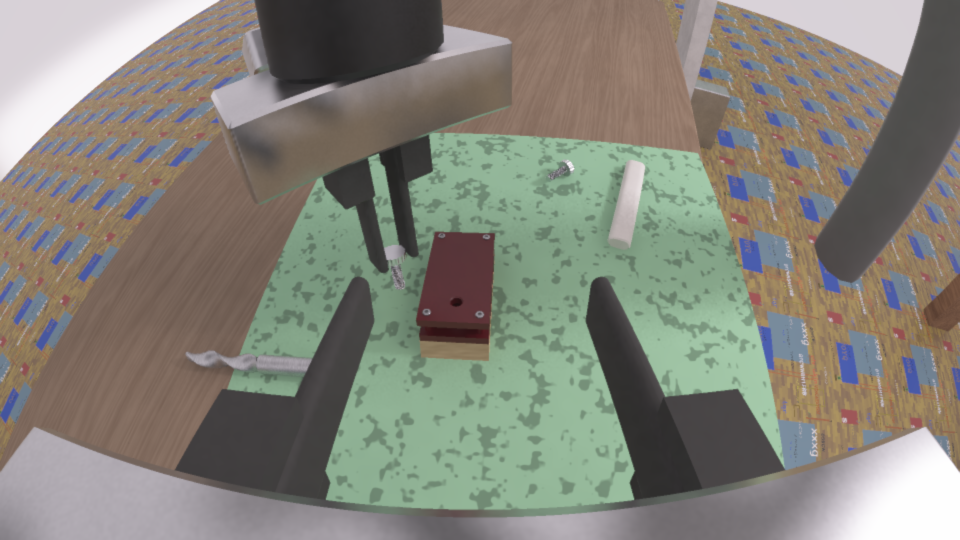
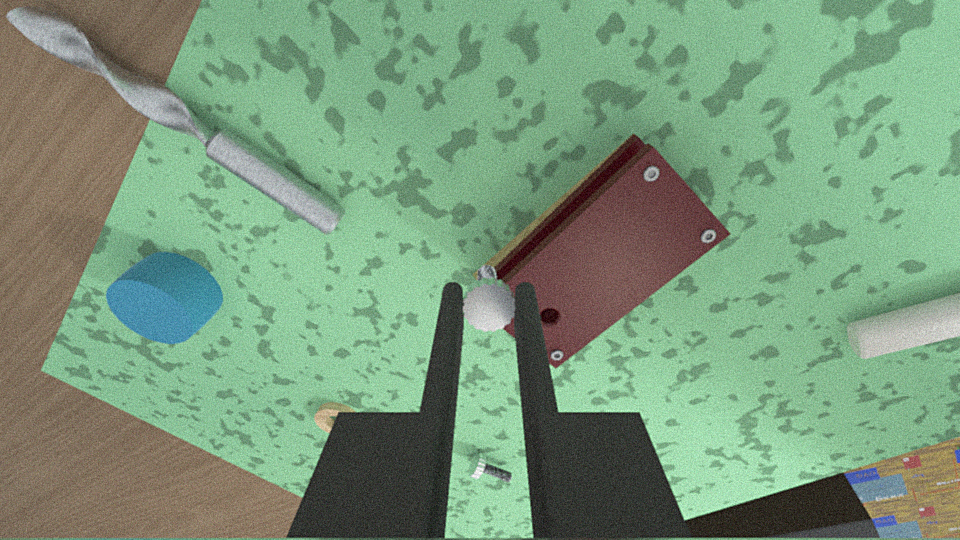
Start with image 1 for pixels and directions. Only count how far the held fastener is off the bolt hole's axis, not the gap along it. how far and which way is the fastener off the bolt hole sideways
31.0 mm left

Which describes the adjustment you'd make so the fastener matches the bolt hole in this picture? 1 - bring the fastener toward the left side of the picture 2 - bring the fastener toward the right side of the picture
2

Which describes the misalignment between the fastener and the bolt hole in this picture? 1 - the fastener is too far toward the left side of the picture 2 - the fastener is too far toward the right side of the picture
1

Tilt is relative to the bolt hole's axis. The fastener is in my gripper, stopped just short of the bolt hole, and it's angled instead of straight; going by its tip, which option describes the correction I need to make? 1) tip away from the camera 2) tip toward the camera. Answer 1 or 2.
1

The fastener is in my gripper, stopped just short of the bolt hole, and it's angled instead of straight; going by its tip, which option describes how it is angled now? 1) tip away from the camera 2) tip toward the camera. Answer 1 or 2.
2

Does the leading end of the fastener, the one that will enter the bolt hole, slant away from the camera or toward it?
toward

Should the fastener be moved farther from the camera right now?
No
